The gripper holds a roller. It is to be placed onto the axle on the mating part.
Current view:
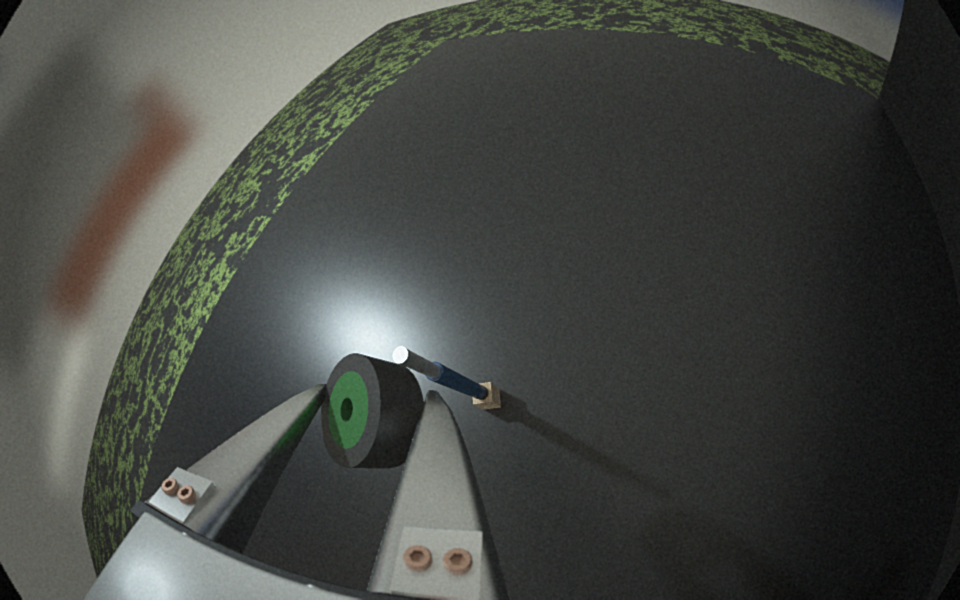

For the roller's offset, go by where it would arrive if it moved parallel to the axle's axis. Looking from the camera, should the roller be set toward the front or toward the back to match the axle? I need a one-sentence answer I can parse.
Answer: It should be set toward the back.
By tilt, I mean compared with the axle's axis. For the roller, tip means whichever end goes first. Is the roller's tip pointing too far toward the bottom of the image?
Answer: No
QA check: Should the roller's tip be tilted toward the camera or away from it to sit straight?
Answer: The tip should be tilted 19° away from the camera.
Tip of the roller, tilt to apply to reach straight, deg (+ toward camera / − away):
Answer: -19°
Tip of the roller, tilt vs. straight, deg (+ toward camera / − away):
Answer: 19°
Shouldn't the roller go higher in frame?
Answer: Yes
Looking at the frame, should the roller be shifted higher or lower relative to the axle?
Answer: Higher
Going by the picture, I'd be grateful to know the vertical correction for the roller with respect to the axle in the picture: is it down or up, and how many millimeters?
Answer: Up, 27 mm
